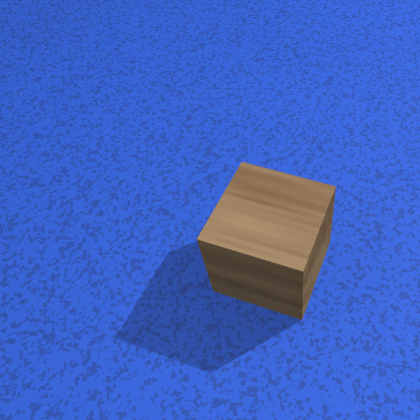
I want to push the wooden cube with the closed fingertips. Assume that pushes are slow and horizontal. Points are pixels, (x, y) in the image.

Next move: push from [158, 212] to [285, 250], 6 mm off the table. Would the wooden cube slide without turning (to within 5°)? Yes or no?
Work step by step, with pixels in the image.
In the image, it goes mostly right.
The center of mass is at [272, 240]. Projected to the push's height, it's at [273, 257].
The push's line passes above the center of mass.
Pushing right, above the center of mass, turns it clockwise.
Answer: No
